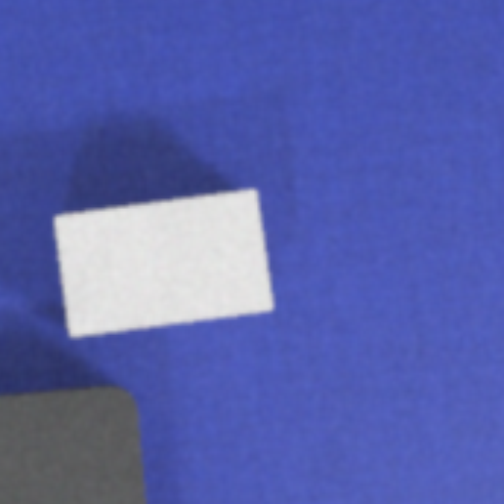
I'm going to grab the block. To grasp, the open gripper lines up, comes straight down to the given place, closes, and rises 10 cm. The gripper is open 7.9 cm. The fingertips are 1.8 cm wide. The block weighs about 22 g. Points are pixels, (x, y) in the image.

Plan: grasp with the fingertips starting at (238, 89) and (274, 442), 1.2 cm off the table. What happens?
It's held firmly, and lifts cleanly.
